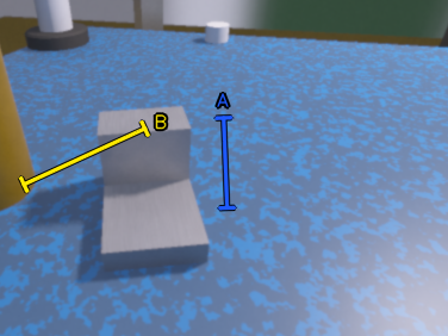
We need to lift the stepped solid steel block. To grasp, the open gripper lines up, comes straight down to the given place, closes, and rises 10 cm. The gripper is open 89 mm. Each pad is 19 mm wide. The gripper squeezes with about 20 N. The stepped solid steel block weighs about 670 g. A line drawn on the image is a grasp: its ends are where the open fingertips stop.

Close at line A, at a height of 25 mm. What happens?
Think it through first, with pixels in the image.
Open fingertips: [227, 207] and [223, 117]
Way in: clear.
Between the pads: nothing. They close 9 mm to the side of it.
Answer: The fingers miss it, and close on air.
